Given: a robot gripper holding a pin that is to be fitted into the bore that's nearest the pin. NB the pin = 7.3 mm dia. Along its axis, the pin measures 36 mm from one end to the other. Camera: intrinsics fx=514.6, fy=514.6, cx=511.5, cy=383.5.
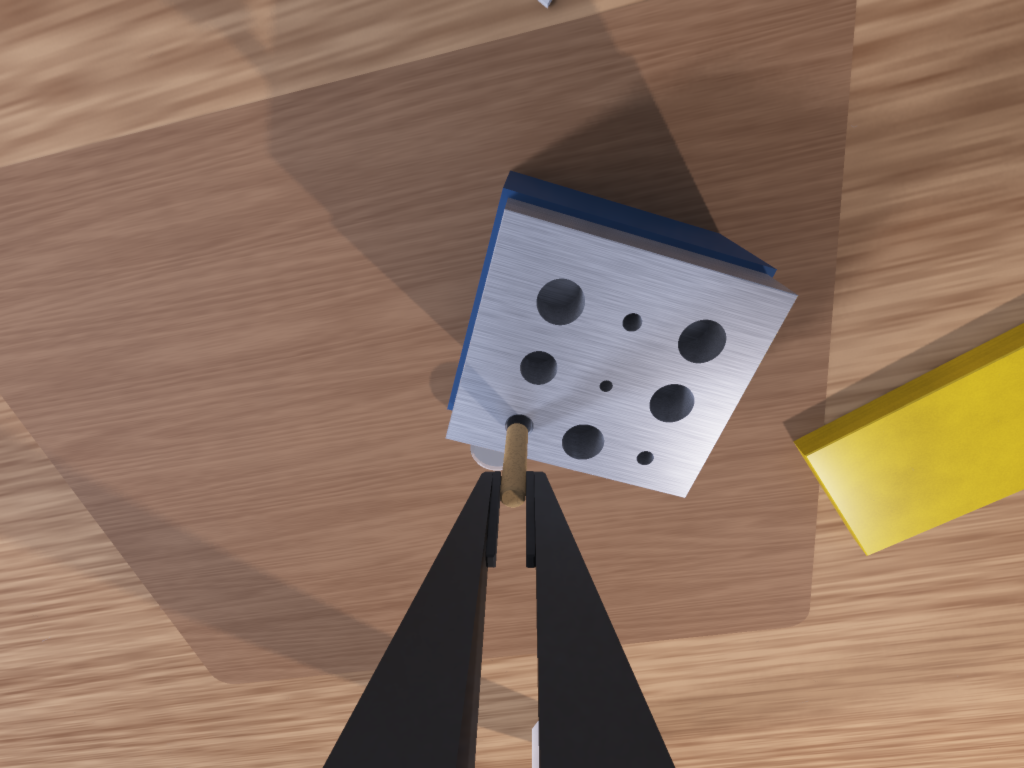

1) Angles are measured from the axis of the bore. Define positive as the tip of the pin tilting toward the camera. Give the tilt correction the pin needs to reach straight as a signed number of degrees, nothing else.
1.8

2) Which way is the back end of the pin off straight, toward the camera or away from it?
Toward the camera, by 1.8°.
